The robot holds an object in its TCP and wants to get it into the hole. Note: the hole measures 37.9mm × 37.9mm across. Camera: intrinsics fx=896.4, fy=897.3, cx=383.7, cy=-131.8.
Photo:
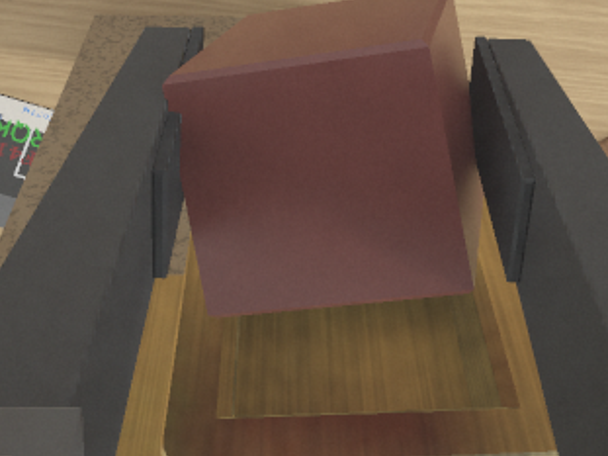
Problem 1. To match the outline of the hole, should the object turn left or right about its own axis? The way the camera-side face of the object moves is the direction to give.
right
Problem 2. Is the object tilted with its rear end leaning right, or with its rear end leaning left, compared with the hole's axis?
left
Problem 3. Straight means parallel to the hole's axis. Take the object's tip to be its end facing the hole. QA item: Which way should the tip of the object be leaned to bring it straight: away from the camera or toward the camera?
The tip should be leaned 15.2° away from the camera.
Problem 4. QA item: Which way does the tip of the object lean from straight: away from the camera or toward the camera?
The tip leans 15.2° toward the camera.
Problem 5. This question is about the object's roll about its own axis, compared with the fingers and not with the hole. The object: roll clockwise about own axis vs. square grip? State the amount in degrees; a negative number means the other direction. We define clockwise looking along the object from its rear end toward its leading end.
13.9
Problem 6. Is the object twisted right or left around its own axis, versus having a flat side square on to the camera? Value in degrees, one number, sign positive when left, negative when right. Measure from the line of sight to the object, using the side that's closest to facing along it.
15.2
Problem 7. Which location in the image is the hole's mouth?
(359, 295)
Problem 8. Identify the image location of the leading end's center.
(363, 242)
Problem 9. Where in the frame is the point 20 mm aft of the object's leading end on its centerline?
(339, 117)
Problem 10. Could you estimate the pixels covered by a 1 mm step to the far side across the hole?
4.8
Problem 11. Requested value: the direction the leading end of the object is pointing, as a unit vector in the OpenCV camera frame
[0.18, 0.98, 0.05]
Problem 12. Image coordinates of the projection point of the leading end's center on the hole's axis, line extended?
(364, 242)
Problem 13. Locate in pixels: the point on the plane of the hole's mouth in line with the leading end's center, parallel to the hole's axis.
(358, 296)
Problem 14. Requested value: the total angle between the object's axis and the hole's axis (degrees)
21.4
